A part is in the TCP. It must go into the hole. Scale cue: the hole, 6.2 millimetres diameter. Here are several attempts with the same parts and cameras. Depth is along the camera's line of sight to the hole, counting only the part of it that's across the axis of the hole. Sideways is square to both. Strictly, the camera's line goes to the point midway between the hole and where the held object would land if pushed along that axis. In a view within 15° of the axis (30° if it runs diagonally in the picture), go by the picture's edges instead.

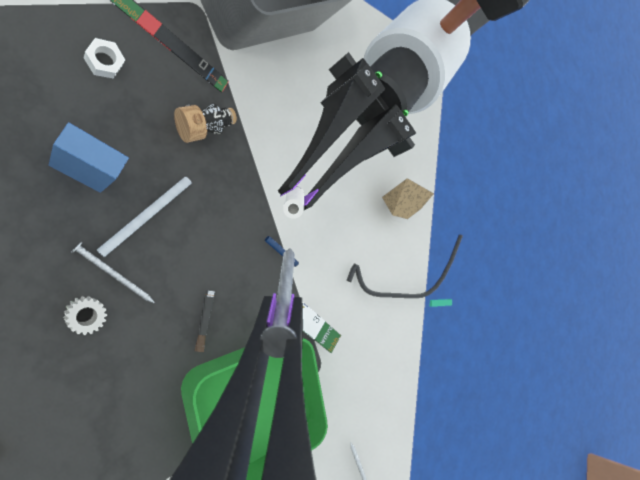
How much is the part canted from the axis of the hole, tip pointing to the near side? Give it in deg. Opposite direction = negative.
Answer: 0
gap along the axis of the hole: 29.0 mm

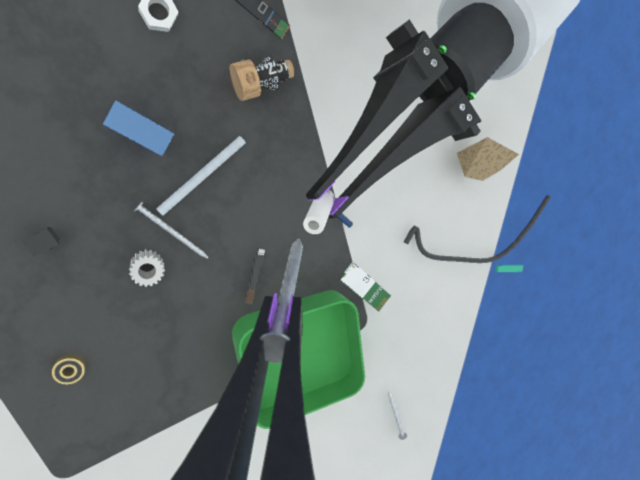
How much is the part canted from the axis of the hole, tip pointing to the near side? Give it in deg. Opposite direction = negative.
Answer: -11
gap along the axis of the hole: 17.8 mm

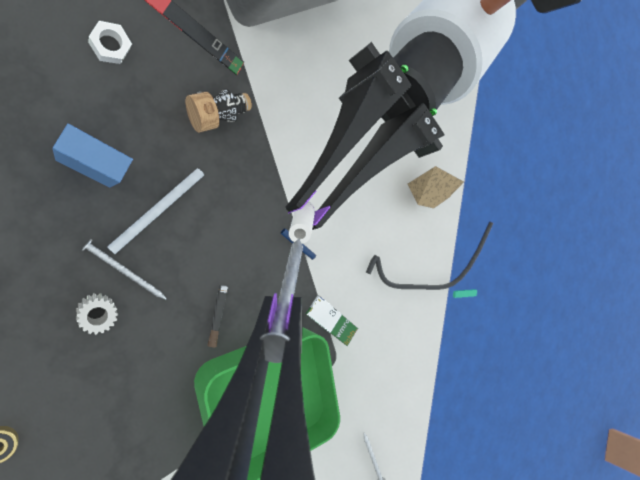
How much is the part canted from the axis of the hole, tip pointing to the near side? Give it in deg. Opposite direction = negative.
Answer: 0
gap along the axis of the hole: 5.9 mm
